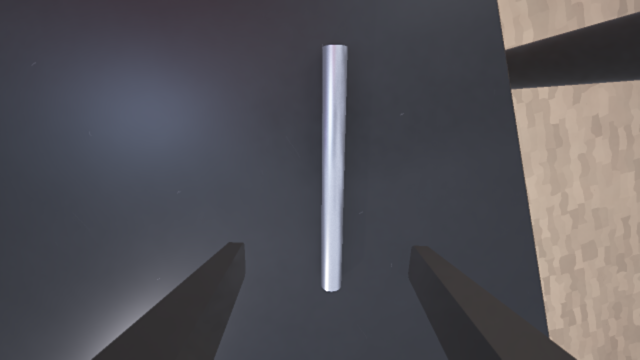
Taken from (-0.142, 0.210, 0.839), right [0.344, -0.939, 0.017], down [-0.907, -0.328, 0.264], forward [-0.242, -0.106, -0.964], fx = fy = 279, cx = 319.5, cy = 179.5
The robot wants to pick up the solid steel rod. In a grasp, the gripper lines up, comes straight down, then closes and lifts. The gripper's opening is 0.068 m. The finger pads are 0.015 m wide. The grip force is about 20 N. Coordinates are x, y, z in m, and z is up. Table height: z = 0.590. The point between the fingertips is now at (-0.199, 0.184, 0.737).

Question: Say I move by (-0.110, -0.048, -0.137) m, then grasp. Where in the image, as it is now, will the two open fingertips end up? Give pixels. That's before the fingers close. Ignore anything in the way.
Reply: (294, 290) and (361, 291)

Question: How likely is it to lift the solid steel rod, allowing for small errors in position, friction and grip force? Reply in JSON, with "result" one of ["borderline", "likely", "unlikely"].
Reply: {"result": "unlikely"}
